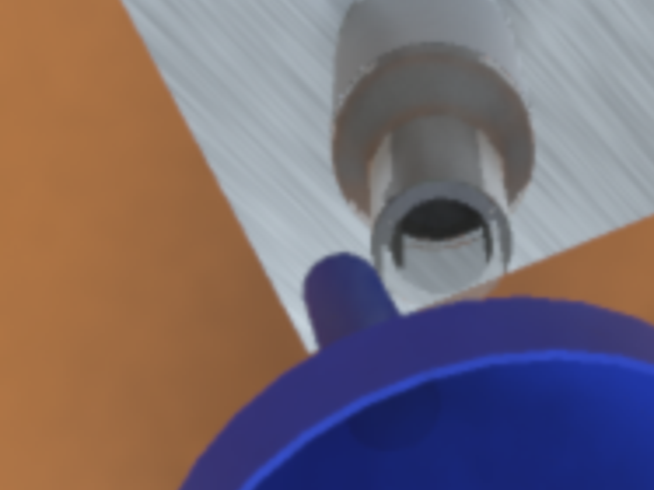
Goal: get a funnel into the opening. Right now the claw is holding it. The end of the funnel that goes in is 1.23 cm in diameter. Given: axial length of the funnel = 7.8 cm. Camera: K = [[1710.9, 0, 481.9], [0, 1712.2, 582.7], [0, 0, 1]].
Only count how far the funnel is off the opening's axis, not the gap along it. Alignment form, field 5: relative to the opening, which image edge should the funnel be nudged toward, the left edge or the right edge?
Right edge

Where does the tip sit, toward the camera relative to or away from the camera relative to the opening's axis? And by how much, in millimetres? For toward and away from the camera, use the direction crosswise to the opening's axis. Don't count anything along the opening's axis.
Away, 0.8 mm

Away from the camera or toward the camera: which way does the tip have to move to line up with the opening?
Toward

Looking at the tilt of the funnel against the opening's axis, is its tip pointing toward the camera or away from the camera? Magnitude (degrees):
Toward, 0.2°

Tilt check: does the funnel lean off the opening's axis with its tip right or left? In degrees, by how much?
Left, 11.4°

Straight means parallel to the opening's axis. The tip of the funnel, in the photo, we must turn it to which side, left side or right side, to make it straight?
right

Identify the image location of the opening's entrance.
(441, 246)

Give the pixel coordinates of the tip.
(341, 289)

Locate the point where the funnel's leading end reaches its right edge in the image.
(379, 285)

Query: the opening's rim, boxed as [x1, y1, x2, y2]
[390, 198, 493, 293]

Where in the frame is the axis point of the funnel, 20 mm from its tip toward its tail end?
(373, 362)

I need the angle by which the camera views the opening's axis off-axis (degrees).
23.9°

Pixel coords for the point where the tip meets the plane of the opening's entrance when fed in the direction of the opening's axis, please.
(342, 254)
